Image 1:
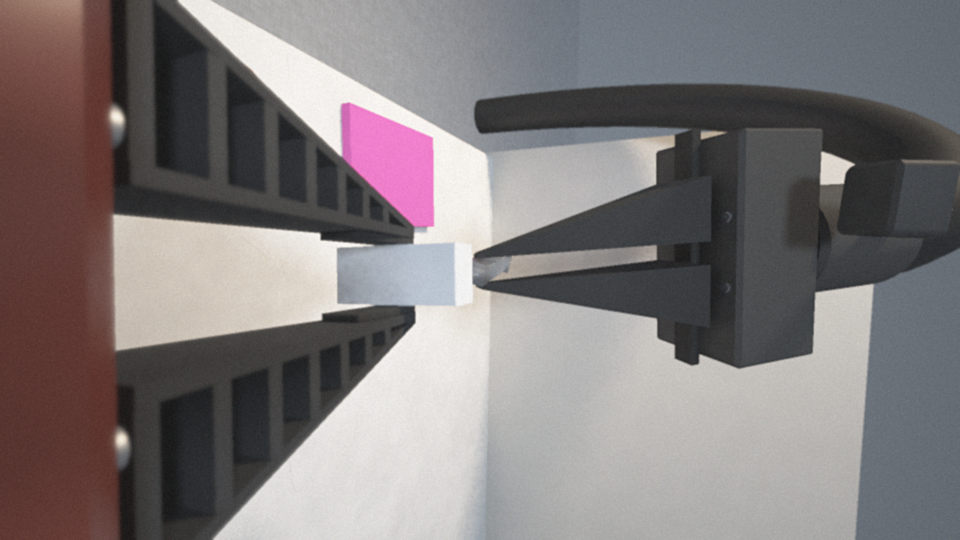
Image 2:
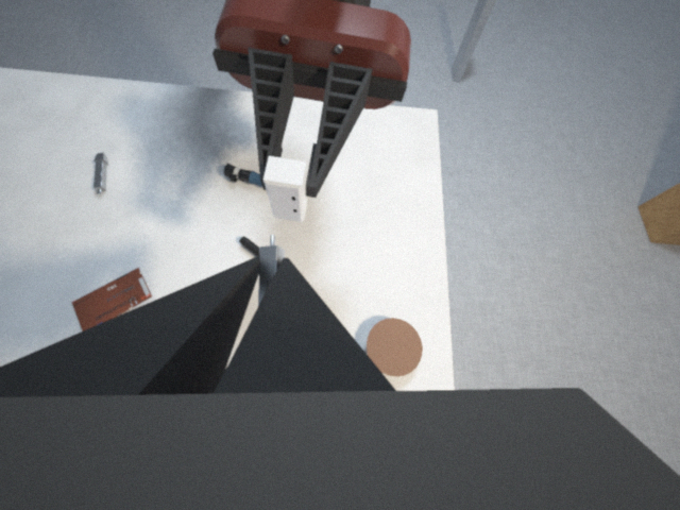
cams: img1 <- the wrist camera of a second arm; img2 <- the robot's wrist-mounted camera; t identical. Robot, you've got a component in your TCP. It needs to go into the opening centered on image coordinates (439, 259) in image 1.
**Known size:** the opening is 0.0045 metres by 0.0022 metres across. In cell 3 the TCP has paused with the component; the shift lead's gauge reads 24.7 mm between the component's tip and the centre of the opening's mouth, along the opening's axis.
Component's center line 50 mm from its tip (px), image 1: x=498, y=260

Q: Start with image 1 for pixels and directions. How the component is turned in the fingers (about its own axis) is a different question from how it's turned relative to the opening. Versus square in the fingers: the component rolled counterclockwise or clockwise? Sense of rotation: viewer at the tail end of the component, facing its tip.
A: Counterclockwise
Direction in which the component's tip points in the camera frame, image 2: [-0.02, -0.97, 0.26]

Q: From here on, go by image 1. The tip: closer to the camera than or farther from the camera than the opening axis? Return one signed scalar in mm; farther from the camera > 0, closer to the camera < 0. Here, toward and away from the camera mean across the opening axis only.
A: -2.0
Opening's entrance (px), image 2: x=293, y=198
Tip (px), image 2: x=273, y=236
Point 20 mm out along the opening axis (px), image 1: x=460, y=260
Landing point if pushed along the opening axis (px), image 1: x=444, y=277
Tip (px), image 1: x=469, y=276
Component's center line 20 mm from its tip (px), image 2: x=271, y=273

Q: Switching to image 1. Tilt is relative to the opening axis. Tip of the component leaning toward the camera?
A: Yes

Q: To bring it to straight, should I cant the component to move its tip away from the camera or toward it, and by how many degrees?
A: Tip away from the camera, 3.2°

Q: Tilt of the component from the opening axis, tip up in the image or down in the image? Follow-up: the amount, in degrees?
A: Down, 8.5 degrees

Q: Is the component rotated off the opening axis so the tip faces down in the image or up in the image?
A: Down
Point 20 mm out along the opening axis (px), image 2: x=287, y=231

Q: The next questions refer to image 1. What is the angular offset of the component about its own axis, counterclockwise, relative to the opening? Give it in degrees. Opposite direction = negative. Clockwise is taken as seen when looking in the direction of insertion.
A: 17.5
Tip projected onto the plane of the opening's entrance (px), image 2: x=281, y=195
